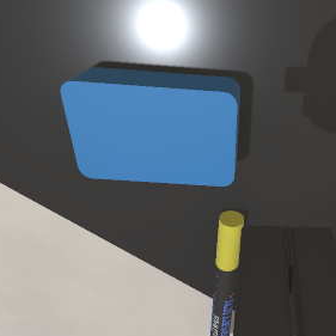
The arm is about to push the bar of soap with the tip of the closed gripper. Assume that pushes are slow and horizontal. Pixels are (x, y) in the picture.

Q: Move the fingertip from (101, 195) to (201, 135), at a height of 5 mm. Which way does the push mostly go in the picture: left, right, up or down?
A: right

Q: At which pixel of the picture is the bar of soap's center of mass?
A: (159, 128)

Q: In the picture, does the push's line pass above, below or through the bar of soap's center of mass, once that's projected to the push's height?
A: Below it

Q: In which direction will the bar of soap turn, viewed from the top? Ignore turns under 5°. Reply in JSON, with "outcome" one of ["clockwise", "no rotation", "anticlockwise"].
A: {"outcome": "anticlockwise"}
